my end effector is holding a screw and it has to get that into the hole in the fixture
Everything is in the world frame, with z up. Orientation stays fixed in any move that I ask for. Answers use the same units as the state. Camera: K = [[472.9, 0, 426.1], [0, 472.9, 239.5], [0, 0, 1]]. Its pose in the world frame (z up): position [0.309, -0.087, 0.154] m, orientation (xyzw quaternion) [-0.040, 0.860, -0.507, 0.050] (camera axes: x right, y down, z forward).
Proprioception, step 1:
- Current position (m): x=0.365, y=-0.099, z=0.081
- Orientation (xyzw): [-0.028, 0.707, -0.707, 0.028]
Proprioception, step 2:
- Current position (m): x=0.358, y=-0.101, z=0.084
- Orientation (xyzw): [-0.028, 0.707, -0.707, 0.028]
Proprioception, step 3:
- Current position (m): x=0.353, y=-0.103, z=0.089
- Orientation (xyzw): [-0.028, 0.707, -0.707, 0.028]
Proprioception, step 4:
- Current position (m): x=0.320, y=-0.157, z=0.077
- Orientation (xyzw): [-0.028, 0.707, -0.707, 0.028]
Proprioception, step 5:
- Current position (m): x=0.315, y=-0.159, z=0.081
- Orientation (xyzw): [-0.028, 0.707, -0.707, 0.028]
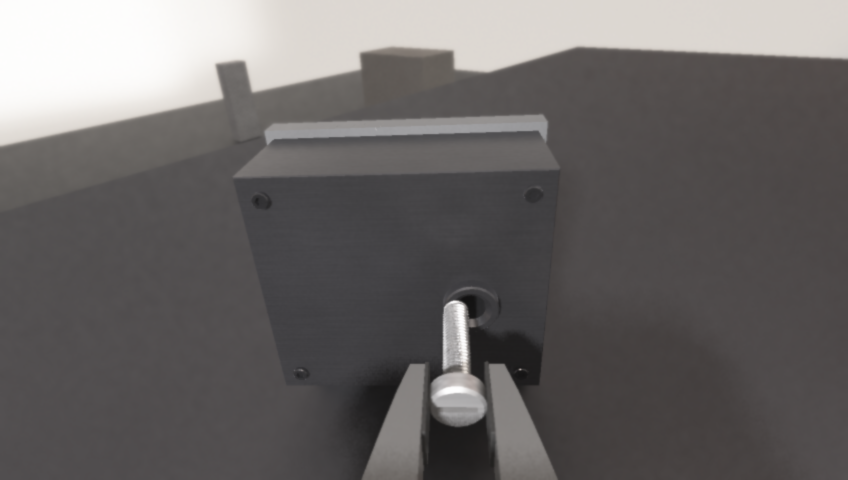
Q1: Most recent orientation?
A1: [-0.028, 0.707, -0.707, 0.028]
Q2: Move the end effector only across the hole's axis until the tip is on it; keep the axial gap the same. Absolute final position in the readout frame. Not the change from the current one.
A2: x=0.311, y=-0.159, z=0.080
